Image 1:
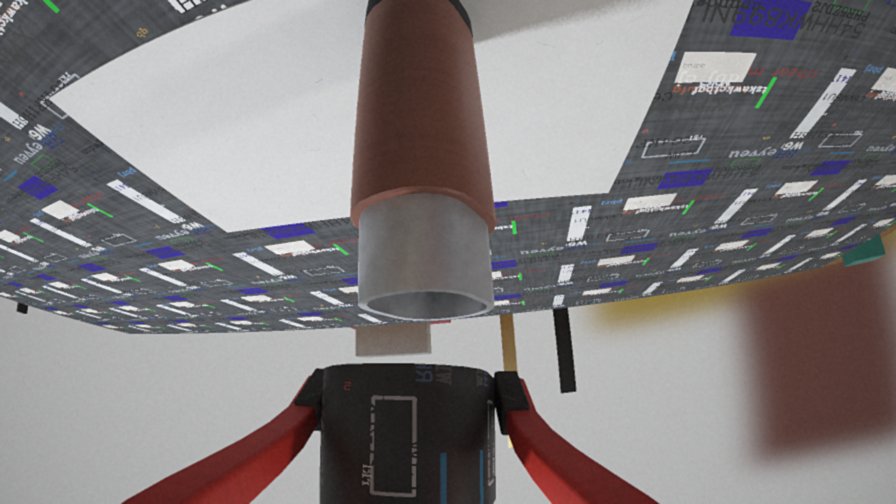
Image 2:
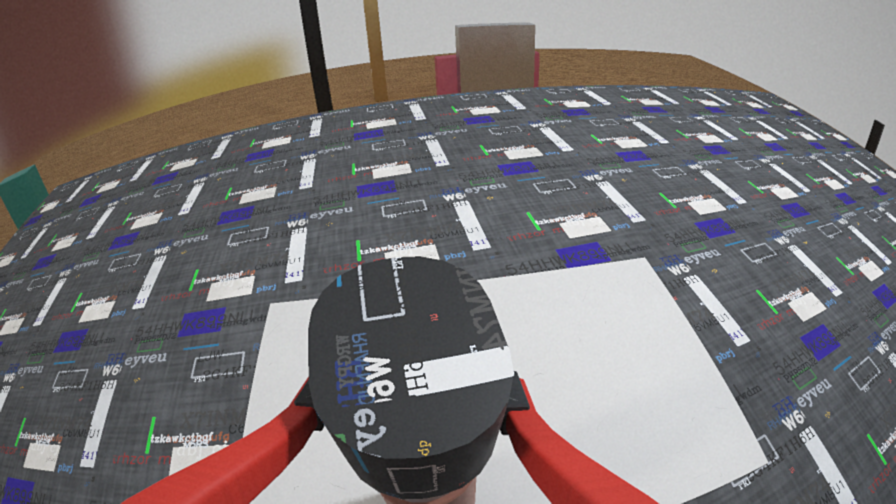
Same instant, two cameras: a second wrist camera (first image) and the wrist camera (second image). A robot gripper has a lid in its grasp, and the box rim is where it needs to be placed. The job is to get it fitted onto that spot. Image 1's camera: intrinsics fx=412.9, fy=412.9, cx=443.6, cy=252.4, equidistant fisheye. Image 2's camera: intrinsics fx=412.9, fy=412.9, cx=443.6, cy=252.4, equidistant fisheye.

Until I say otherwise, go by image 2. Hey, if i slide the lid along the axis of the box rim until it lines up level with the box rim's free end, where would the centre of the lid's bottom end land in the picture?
(421, 440)
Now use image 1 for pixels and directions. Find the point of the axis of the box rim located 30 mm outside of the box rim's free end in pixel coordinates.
(434, 417)
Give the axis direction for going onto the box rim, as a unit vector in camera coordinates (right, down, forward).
[-0.05, -0.94, 0.33]
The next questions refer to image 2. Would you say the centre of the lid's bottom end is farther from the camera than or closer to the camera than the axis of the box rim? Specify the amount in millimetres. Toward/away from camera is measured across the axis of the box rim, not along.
closer, 9 mm
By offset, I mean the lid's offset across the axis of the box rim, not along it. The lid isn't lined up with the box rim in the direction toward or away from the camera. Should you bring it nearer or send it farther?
Farther
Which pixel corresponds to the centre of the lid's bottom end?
(414, 409)
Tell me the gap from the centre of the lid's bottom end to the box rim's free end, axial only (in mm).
19 mm
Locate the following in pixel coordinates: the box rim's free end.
(407, 417)
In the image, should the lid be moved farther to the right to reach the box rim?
No
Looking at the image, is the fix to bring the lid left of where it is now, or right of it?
The fix is to bring it left.
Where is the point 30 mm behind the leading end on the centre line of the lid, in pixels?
(405, 345)
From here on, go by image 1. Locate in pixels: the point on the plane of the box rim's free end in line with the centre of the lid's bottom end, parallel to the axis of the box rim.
(410, 301)
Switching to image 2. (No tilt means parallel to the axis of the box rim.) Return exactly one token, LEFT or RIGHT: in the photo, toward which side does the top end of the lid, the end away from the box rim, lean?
RIGHT
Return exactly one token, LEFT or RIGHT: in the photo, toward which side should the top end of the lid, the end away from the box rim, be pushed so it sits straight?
LEFT
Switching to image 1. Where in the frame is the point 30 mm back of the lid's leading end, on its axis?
(412, 495)
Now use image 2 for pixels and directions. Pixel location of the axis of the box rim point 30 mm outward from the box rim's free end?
(393, 361)
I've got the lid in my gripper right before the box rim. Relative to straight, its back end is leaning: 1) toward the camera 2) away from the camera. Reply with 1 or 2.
1
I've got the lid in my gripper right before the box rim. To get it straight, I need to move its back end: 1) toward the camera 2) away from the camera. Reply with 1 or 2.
2
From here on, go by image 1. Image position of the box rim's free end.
(429, 307)
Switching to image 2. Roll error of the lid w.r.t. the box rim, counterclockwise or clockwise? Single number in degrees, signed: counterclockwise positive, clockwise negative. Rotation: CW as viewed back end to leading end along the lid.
-15.6
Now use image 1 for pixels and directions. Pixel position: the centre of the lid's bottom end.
(413, 376)
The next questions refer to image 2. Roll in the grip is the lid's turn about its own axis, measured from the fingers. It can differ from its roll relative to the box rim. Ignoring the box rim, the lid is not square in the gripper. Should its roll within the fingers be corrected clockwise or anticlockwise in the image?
Clockwise
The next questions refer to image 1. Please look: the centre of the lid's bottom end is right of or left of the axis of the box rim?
left
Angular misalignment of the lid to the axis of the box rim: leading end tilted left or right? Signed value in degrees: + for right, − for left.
3.1
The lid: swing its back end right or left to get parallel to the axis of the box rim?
right
